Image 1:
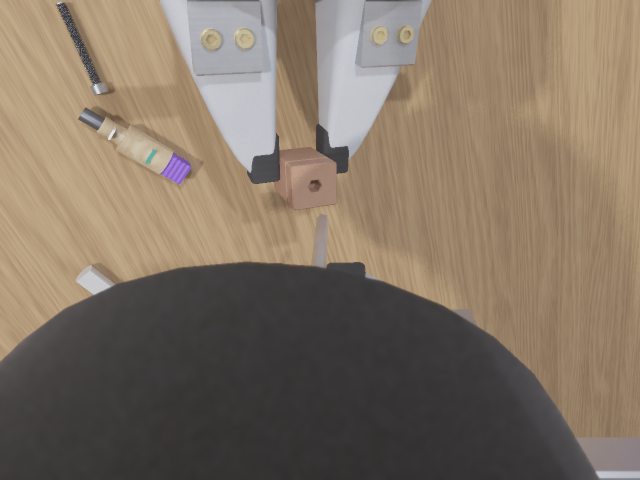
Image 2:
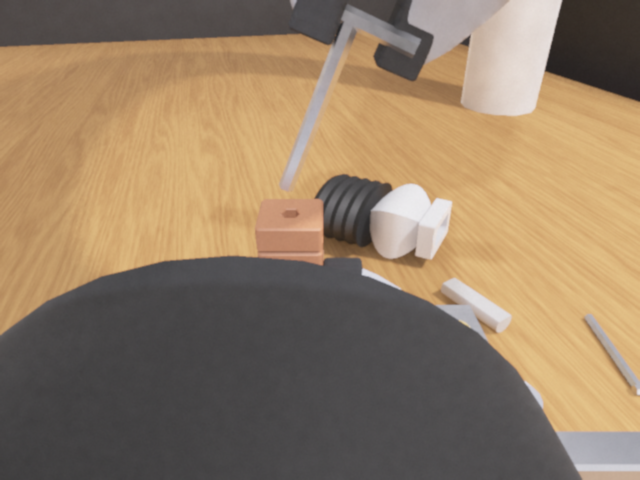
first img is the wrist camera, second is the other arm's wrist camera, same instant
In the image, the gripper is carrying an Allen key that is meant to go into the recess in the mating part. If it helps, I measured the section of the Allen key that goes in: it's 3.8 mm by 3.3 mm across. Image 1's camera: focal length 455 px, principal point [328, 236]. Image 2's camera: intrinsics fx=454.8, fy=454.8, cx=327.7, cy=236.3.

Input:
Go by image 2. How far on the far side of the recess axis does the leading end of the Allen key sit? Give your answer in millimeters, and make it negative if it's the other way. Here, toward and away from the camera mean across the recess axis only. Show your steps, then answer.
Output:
Image 2: tip at [285, 188], recess at [290, 213]
Image 1: tip at [322, 219], recess at [315, 186]
Let g be the gap along the axis, d the offset away from image 2's camera, and s the offset to the right in image 2
s ≈ -0.8 mm
In image 2 it looks 6.0 mm out along the axis: 0.87 g + 0.5 d = 6.0
In image 1 it looks 6.3 mm across the axis (down is positive): 0.64 d + 0.77 s = 6.3
Solving: g = 0.7 mm, d = 10.8 mm
Answer: 10.8
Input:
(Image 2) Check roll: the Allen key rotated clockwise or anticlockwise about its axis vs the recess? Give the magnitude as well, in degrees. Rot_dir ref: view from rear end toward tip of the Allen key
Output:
clockwise, 14°
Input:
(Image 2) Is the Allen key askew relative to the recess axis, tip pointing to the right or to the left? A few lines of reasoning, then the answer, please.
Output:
Tip at [285, 188]
30 mm back along its center line: [332, 68]
If it were straight, that would be at [278, 57]
The difference has a component of 53.8 px to the right
At about 4.83 px/mm, that's 53.8 / 4.83 = 11.1 mm
Its rear end leans asin(11.1 / 30) = 22° that way, so its tip points to the left
Answer: left
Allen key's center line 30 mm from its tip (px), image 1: [318, 263]
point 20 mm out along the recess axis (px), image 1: [339, 207]
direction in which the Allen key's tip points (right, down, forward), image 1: [0.02, -0.40, 0.91]
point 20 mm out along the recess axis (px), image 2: [285, 125]
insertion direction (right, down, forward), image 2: [0.00, 0.84, 0.55]
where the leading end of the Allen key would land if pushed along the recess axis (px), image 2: [285, 191]
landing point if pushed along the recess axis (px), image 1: [321, 218]
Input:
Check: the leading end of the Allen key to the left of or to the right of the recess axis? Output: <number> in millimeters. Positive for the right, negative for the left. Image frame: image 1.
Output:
2.1
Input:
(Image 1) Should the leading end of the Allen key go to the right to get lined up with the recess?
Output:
no
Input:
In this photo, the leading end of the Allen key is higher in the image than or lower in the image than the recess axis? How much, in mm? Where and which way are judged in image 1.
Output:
lower, 10.5 mm
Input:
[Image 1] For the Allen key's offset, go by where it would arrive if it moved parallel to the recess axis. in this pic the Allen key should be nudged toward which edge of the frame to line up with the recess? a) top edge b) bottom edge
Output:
a
